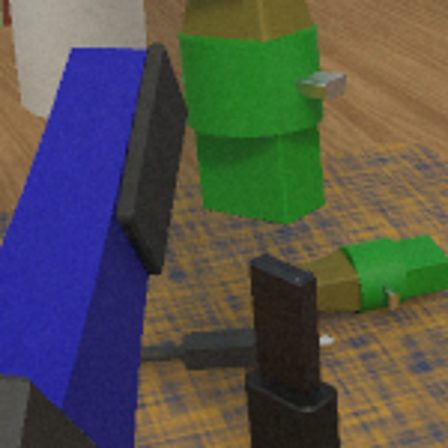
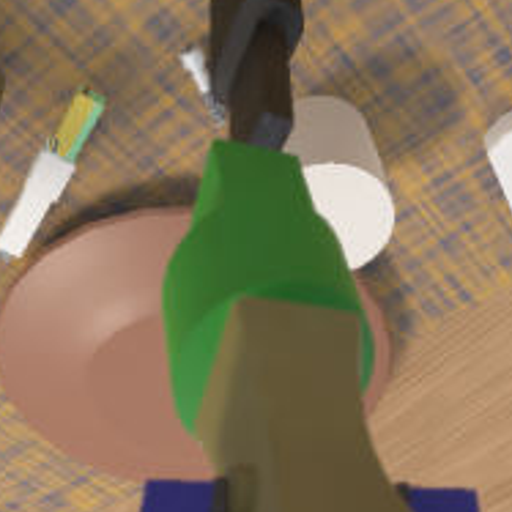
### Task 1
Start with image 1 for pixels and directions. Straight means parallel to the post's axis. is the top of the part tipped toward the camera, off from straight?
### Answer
no
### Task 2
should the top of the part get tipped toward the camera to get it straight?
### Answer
yes
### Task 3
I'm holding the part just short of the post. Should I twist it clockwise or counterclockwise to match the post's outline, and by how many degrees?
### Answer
Clockwise, 6.4 degrees.
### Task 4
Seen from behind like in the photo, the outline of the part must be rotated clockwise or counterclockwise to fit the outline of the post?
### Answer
clockwise
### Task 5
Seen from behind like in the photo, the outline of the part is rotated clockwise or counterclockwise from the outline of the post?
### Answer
counterclockwise
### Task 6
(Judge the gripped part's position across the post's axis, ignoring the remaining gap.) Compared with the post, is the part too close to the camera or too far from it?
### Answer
Too close
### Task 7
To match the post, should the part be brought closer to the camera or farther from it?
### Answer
Farther
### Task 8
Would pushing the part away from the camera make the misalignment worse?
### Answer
No
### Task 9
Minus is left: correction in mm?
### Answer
3 mm
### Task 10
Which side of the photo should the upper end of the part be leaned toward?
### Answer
The right.
